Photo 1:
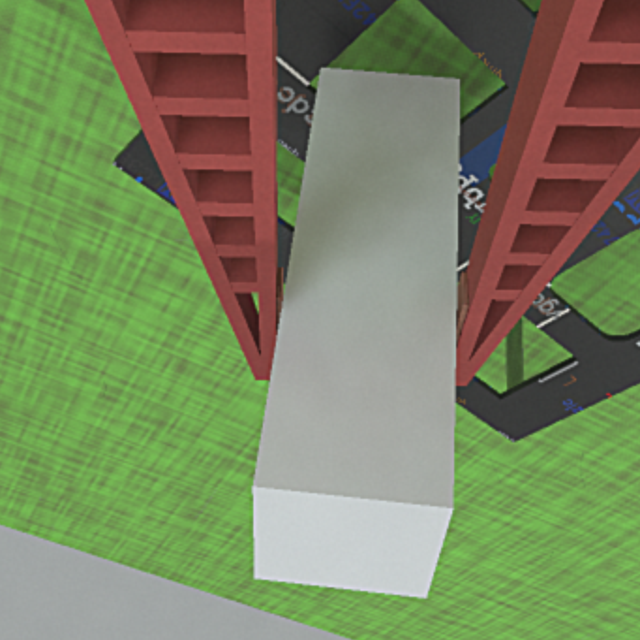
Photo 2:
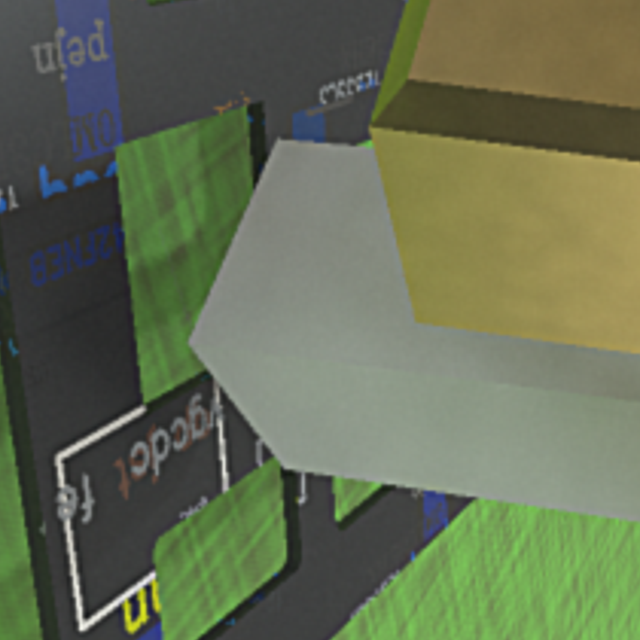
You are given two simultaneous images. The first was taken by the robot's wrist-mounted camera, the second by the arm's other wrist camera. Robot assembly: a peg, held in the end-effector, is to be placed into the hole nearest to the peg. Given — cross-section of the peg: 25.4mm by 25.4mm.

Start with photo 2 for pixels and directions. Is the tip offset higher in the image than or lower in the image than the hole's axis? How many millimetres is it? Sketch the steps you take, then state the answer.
Tip at (281, 309), hole at (206, 252)
Gap along the axis ≈ 8.5 mm
Pushed straight in, it lands at (211, 300)
Its miss has a component of 47.6 px toward the bottom of the picture
Scale that way ≈ 9.29 px/mm
Offset = 47.6 / 9.29 = 5.1 mm
Answer: 5.1 mm lower
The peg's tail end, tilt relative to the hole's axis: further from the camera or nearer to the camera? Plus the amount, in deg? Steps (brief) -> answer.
Tip at (281, 309)
30 mm back along its center line: (543, 341)
If it were straight, that would be at (542, 341)
The difference has a component of 0.5 px further from the camera
At about 3.33 px/mm, that's 0.5 / 3.33 = 0.2 mm
Its tail end leans asin(0.2 / 30) = 0° that way
Answer: 0°
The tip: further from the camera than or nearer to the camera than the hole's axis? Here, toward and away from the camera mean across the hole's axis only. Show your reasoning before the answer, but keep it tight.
Photo 2: tip at (281, 309), hole at (206, 252)
Photo 1: tip at (383, 131), hole at (405, 87)
Let g be the gap along the axis, d the offset away from photo 2's camera, and s the offset downward in photo 2
s ≈ 5.1 mm
In photo 2 it looks 8.1 mm out along the axis: 0.85 g + 0.53 d - 0.01 s = 8.1
In photo 1 it looks -3.6 mm across the axis (right is positive): 0.49 d - 0.87 s = -3.6
Solving: g = 8.5 mm, d = 1.7 mm
Answer: Further
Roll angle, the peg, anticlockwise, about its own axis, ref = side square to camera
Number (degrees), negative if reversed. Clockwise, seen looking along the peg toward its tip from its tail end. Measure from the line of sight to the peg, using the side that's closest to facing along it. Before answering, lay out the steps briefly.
Across its tip, its midline runs from (239, 410) to (320, 214)
Square to the camera, that would run from (269, 426) to (293, 190)
So it's rolled about 31° clockwise
Answer: -31
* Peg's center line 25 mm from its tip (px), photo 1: (375, 219)
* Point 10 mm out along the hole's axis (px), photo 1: (403, 119)
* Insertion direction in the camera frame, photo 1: [0.12, -0.80, 0.59]
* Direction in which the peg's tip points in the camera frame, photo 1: [0.12, -0.80, 0.59]
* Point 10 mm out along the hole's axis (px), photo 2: (289, 261)
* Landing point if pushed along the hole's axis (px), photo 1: (386, 104)
